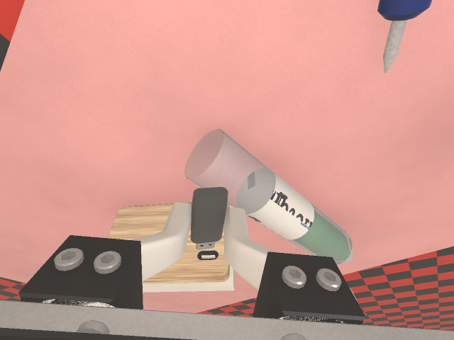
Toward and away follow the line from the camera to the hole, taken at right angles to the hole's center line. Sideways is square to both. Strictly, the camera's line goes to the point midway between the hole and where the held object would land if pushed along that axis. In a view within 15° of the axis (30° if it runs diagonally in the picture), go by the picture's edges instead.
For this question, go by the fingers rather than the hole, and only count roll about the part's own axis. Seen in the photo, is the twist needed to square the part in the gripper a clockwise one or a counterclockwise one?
It's a clockwise twist.
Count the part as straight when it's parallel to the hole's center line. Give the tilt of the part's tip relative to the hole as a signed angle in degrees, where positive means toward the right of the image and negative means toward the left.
-15°
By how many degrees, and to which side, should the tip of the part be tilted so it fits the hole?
15° to the right
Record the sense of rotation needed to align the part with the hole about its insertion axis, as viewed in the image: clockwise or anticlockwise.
clockwise
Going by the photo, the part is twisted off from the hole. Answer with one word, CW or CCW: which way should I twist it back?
CW
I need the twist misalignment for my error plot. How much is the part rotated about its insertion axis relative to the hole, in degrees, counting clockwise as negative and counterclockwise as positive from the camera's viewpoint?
13°
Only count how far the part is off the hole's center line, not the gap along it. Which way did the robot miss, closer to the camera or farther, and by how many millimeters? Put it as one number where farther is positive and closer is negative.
-3 mm
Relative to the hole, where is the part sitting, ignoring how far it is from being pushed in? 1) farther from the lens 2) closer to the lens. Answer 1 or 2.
2
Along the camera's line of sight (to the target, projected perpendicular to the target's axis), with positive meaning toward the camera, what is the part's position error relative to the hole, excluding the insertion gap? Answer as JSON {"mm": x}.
{"mm": 3}
